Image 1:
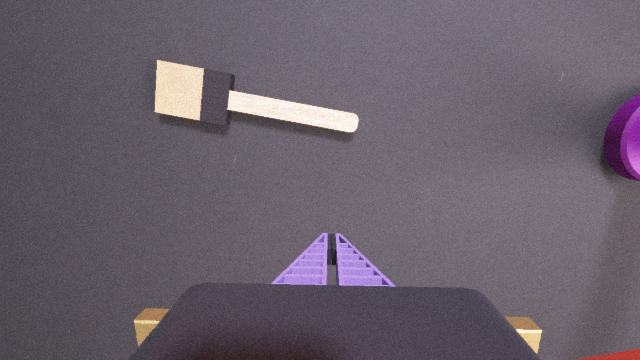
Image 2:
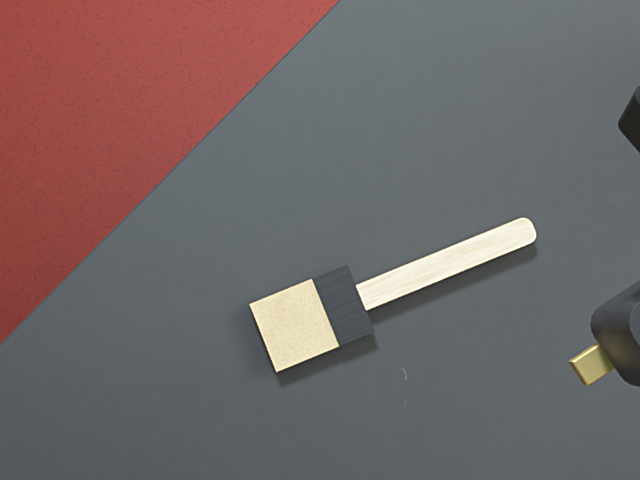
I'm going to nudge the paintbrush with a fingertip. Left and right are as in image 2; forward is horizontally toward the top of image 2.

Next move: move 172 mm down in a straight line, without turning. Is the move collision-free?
No.
